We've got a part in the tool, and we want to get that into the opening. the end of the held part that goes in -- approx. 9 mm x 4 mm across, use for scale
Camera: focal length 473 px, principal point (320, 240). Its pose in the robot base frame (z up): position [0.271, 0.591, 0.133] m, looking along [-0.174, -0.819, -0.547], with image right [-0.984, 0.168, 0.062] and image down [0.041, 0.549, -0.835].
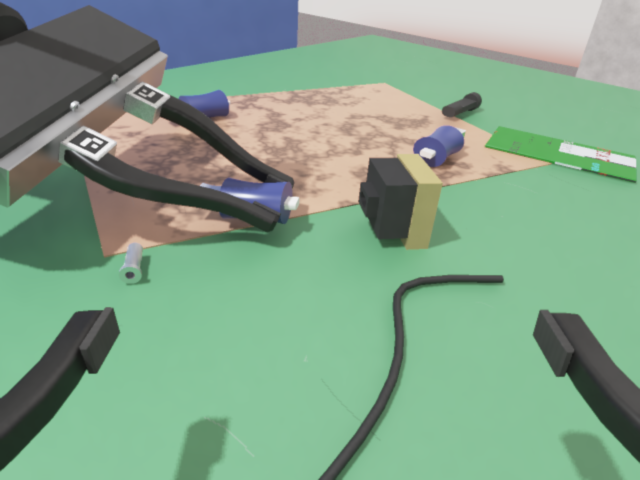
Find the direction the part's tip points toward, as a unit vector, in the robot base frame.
[-0.93, 0.36, 0.08]
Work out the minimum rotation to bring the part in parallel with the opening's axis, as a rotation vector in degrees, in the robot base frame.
[0, -5, 21]
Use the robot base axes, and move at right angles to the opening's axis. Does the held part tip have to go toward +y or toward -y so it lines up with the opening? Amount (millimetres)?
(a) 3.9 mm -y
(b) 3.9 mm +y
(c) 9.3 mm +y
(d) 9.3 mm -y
b
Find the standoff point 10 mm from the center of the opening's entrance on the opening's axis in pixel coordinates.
(343, 200)
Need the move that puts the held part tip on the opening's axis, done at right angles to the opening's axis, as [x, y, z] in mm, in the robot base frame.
[0.0, 3.9, 3.6]
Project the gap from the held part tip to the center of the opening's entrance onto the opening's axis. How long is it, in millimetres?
33.1 mm
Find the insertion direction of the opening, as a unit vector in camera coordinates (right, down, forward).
[0.98, -0.04, 0.17]
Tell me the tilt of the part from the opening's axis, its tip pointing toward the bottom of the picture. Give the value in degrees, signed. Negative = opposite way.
+5.8
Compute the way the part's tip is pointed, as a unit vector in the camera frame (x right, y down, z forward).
[0.98, 0.09, -0.17]
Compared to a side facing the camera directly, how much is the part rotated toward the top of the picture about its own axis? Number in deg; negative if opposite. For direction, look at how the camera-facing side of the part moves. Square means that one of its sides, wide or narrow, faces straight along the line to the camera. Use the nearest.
-27.3
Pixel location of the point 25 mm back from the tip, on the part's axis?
(250, 200)
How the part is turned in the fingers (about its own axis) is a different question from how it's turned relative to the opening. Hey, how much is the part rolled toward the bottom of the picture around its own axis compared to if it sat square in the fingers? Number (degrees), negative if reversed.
-7.5
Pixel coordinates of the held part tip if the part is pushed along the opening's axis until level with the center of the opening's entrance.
(360, 202)
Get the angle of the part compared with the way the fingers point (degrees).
26.8°
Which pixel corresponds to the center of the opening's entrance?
(363, 199)
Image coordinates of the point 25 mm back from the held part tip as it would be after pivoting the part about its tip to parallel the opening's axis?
(247, 205)
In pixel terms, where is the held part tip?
(297, 203)
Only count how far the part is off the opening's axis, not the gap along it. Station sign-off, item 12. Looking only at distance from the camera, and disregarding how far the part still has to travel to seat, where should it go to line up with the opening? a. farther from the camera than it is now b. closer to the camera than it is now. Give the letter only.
b
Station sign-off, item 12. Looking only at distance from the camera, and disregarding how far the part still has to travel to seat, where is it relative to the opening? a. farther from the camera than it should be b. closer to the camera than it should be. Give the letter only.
a
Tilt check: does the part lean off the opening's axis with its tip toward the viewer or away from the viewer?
Toward
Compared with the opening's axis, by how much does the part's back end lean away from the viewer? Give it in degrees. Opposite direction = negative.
+20.7
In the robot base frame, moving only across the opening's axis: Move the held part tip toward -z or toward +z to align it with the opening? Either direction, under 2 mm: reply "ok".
+z
